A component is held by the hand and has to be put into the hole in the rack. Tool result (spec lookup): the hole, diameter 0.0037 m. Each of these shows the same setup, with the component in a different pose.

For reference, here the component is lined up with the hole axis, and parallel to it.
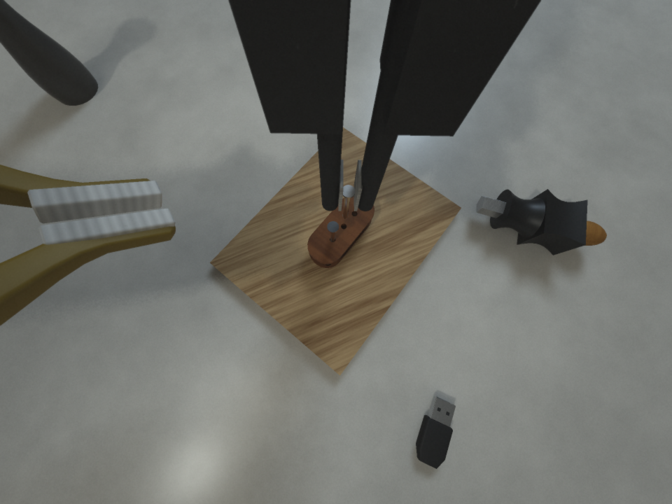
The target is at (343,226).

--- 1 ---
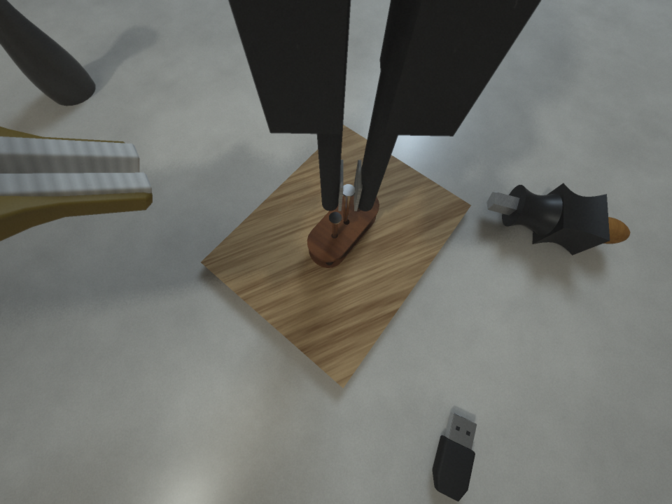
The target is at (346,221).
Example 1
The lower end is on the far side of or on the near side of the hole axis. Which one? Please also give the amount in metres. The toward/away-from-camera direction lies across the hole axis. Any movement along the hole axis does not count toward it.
0.000 m
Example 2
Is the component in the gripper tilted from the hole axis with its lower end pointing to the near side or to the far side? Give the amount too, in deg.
0.0°
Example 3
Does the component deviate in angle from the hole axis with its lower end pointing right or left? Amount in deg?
0.0°
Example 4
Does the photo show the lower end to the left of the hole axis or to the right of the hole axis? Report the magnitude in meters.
0.001 m left
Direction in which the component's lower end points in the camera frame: [-0.02, 0.35, 0.93]

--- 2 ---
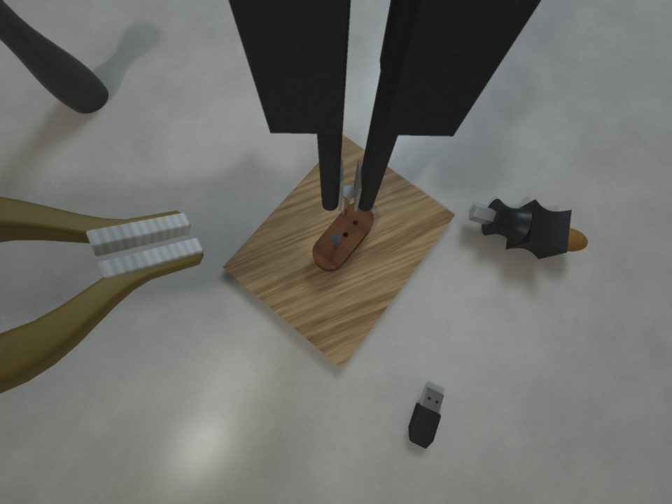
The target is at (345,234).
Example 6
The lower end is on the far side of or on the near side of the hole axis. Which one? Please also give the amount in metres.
0.003 m to the far side
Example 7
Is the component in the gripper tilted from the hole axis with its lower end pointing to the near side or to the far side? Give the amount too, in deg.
0.0°
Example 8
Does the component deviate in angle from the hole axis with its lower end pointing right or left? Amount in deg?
0.0°
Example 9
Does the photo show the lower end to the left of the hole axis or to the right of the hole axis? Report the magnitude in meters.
0.002 m left
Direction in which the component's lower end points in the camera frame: [-0.02, 0.23, 0.97]

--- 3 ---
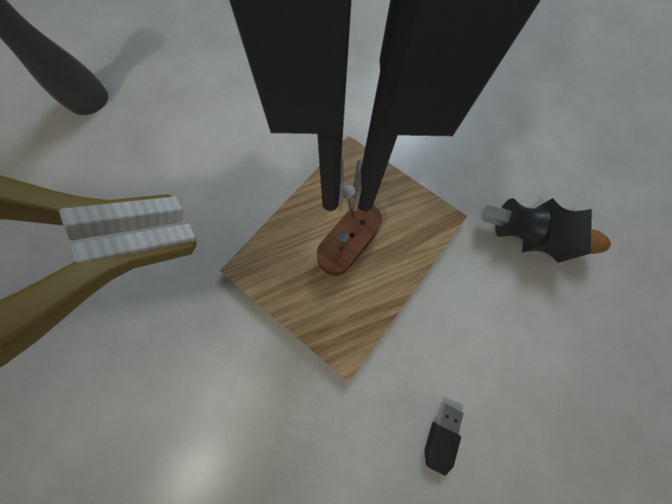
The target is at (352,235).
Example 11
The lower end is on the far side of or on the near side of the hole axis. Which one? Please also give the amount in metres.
0.004 m to the far side
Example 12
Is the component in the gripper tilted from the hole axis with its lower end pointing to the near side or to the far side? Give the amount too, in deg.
2.3° to the far side
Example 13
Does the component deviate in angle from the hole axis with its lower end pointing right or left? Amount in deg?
7.8° right
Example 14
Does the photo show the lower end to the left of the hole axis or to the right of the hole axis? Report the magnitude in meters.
0.002 m left
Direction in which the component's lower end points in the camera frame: [0.12, 0.28, 0.95]

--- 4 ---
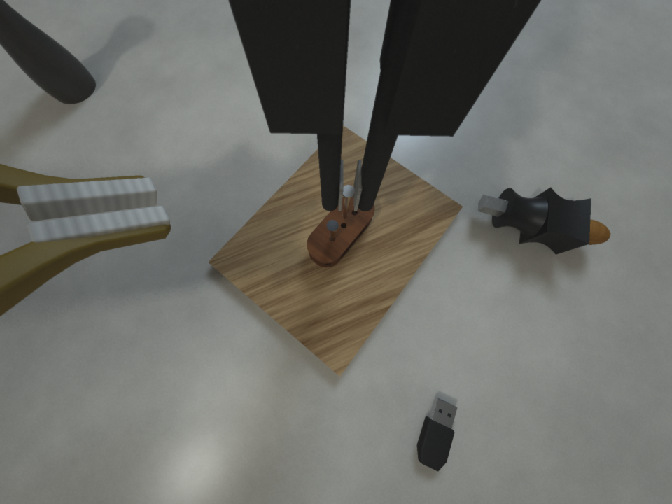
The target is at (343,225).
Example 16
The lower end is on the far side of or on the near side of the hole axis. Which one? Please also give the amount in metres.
0.000 m
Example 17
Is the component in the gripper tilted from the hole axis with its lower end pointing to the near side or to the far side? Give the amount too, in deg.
0.0°
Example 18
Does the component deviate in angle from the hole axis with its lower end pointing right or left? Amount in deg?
0.1° left
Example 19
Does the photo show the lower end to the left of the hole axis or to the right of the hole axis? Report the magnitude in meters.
0.000 m
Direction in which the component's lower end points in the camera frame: [-0.02, 0.28, 0.96]

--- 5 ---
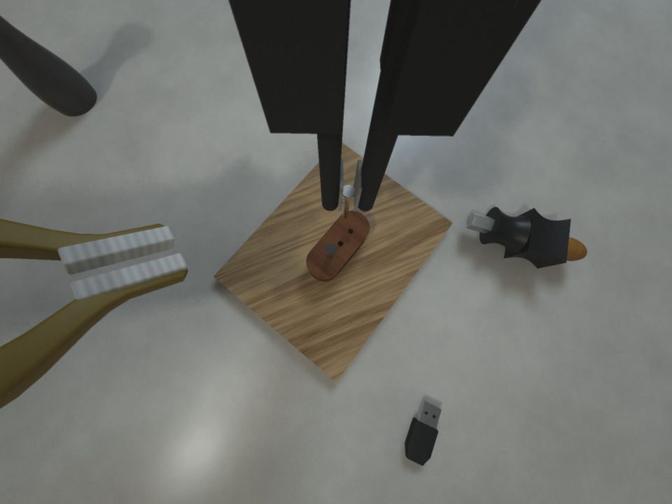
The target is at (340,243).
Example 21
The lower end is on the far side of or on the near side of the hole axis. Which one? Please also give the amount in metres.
0.009 m to the far side
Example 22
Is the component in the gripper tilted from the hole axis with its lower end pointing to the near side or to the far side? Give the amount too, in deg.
2.7° to the near side
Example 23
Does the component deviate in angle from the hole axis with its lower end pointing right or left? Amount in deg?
1.2° right
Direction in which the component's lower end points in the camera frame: [-0.02, 0.28, 0.96]

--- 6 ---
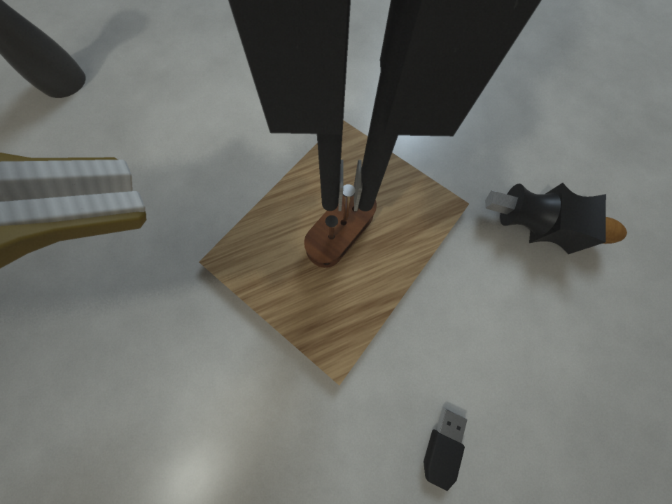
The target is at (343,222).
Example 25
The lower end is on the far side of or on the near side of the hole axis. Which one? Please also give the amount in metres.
0.001 m to the far side
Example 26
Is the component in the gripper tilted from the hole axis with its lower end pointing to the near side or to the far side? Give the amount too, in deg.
2.3° to the near side
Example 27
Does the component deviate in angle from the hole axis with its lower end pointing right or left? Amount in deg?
0.8° right
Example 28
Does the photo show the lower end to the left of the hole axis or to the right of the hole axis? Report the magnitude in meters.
0.001 m right
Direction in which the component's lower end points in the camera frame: [-0.02, 0.34, 0.94]
